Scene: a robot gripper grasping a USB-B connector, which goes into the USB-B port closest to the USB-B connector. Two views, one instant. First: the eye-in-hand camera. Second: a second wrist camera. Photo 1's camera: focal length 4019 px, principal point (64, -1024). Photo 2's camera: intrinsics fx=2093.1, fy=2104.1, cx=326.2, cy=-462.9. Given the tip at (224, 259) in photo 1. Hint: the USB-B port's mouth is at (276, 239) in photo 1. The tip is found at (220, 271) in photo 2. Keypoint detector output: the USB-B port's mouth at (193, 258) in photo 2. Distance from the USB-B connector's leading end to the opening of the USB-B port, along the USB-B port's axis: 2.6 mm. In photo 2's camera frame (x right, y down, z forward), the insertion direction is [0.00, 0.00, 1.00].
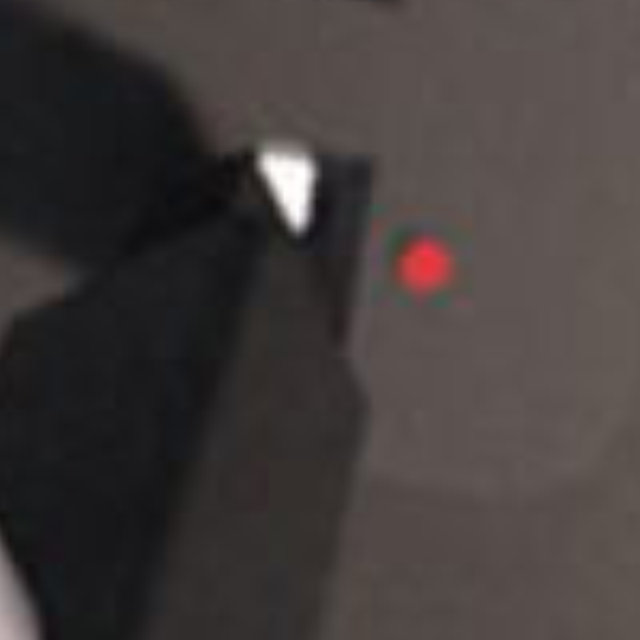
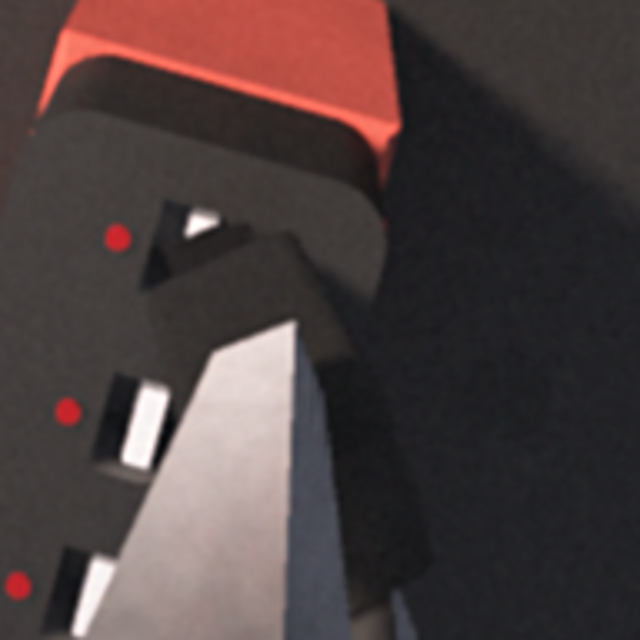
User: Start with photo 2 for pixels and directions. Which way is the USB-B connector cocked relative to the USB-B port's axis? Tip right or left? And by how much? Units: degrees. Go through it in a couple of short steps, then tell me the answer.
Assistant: Tip at (220, 271)
10 mm back along its center line: (236, 310)
If it were straight, that would be at (214, 316)
The difference has a component of 20.9 px right
At about 12.72 px/mm, that's 20.9 / 12.72 = 1.6 mm
Its back end leans asin(1.6 / 10) = 9° that way, so its tip points left
So: 9° left

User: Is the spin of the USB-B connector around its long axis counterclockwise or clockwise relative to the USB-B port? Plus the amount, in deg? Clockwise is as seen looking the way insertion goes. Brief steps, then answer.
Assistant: Across its tip, its midline runs from (179, 290) to (260, 253)
Matched to the USB-B port, that would run from (178, 261) to (262, 281)
So it's rolled about 37° counterclockwise
So: 37° counterclockwise

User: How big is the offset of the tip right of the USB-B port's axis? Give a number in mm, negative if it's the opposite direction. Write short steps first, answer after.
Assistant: Tip at (220, 271), USB-B port at (193, 258)
Gap along the axis ≈ 2.6 mm
Pushed straight in, it lands at (222, 261)
Its miss has a component of 28.2 px right
Scale that way ≈ 11.82 px/mm
Offset = 28.2 / 11.82 = 2.4 mm
So: 2.4

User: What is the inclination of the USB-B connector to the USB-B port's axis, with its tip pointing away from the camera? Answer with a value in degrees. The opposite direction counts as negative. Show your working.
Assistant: Tip at (220, 271)
10 mm back along its center line: (236, 310)
If it were straight, that would be at (214, 316)
The difference has a component of 9.3 px towards the camera
At about 12.78 px/mm, that's 9.3 / 12.78 = 0.7 mm
Its back end leans asin(0.7 / 10) = 4° that way, so its tip points away from the camera
So: 4
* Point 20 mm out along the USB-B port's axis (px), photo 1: (303, 399)
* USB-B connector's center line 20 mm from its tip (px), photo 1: (157, 456)
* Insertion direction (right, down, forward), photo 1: [0.00, 0.00, 1.00]
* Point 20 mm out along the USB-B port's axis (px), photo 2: (177, 350)
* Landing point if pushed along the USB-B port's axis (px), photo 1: (221, 241)

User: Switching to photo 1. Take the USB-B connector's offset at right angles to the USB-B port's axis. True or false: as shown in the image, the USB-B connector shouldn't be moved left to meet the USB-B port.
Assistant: True

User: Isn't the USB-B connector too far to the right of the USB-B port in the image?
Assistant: No

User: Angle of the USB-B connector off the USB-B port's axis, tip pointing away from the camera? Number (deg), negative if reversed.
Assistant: -2

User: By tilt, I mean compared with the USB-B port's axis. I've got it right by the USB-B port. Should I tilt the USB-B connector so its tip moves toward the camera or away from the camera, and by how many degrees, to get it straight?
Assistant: Tip away from the camera, 2°
